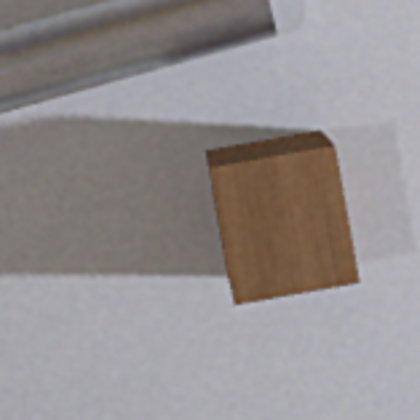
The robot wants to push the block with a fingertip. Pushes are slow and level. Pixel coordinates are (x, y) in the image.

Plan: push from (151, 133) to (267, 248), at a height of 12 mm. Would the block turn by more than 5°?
Yes.
